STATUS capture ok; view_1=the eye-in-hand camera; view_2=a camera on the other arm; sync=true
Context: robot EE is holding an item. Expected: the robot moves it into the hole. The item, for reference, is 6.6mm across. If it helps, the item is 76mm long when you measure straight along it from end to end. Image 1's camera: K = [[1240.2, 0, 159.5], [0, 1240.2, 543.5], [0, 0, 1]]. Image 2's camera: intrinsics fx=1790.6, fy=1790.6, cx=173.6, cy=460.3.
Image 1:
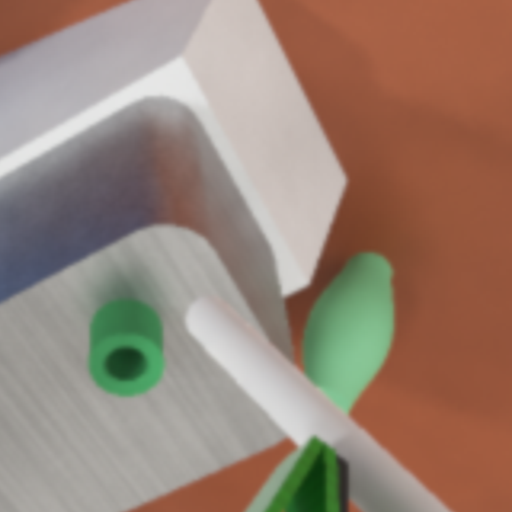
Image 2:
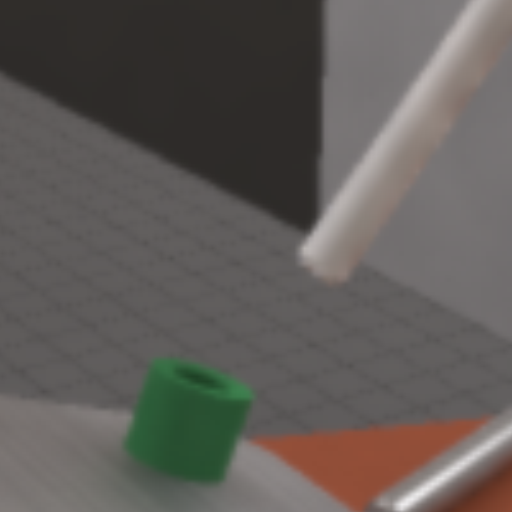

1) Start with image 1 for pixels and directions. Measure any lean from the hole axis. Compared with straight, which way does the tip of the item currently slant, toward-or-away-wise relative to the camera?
Away from the camera

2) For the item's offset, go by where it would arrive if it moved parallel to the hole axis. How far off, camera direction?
16.9 mm too close to the camera.

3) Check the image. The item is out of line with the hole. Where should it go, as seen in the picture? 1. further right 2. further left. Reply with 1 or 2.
2

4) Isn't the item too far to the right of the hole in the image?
Yes

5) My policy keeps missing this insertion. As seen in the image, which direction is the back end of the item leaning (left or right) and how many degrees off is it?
Right, 18 degrees

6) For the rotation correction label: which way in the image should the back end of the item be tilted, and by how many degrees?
Left, 18°

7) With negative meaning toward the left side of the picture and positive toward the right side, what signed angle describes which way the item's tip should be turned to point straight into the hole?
+18°
